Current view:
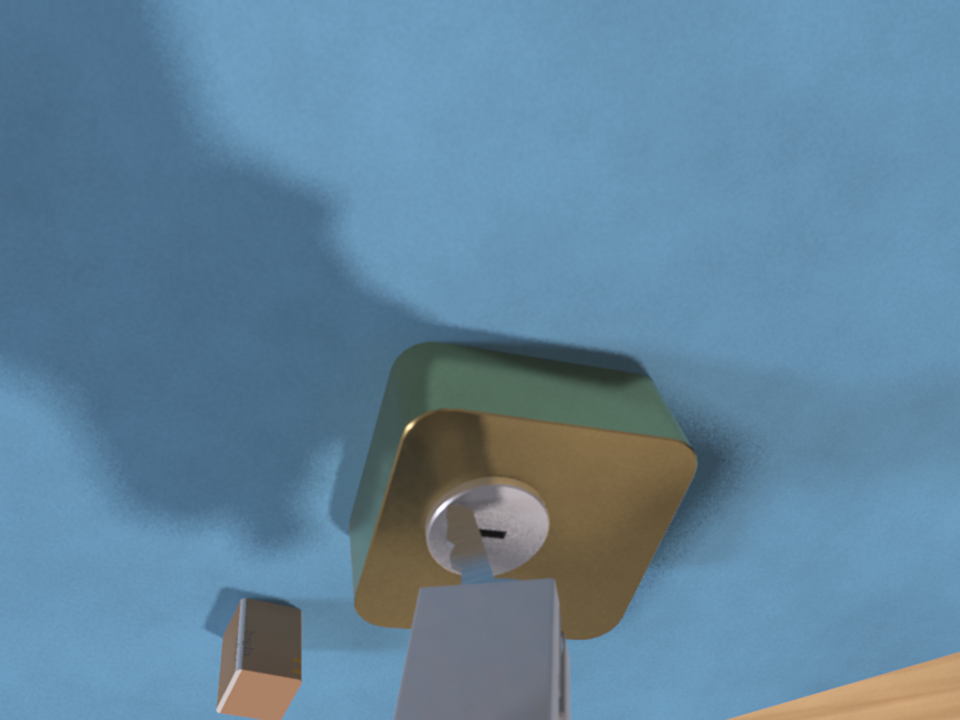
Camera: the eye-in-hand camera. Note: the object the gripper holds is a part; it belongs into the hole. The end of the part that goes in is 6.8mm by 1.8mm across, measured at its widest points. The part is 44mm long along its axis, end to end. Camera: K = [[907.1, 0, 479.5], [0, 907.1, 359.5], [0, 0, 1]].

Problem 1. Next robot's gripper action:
Swing the part's rear end 3.1 degrees left, pivoting on its tip. Roll it 25.7 degrees clockwise, as seen from its rear end. Shift the part 5.7 mm right and 9.2 mm farther from the camera. Then push it straight in.
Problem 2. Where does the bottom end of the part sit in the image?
[453, 507]
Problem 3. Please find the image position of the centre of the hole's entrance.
[488, 533]
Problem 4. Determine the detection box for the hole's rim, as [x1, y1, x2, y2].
[470, 527, 507, 539]
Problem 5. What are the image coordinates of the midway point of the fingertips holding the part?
[496, 626]
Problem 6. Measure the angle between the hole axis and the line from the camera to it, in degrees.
44.6
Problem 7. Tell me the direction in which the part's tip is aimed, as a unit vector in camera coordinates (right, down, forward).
[-0.22, -0.53, 0.82]
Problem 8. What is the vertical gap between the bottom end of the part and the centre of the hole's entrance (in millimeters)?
0.2
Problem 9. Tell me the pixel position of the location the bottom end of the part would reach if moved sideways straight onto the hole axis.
[489, 534]
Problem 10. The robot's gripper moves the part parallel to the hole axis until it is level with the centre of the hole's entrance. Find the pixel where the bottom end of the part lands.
[453, 506]
